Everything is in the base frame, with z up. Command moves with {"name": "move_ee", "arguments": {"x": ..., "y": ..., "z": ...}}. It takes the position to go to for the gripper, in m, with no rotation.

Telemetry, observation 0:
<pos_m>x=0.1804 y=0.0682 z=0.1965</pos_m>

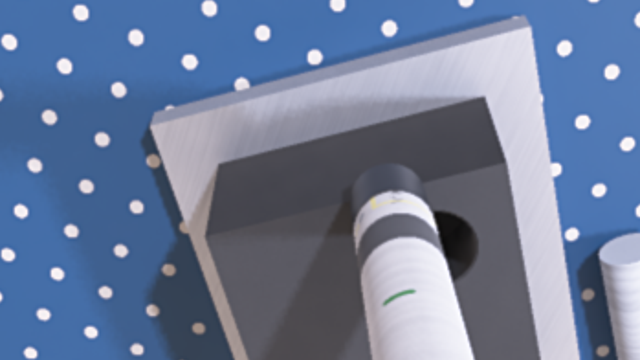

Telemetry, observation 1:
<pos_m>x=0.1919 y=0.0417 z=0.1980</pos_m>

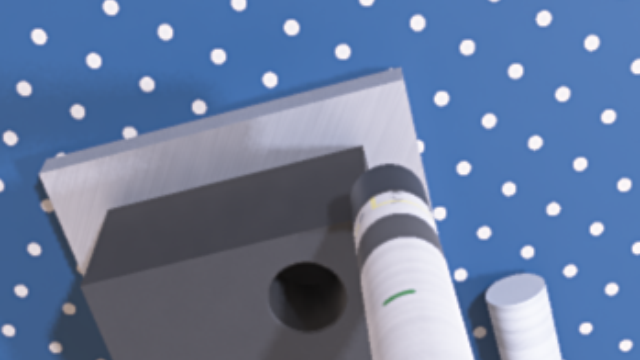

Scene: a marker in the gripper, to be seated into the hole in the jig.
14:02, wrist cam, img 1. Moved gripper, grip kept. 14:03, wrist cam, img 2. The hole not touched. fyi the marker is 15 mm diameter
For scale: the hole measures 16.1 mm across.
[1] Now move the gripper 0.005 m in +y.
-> {"name": "move_ee", "arguments": {"x": 0.1919, "y": 0.0467, "z": 0.1980}}
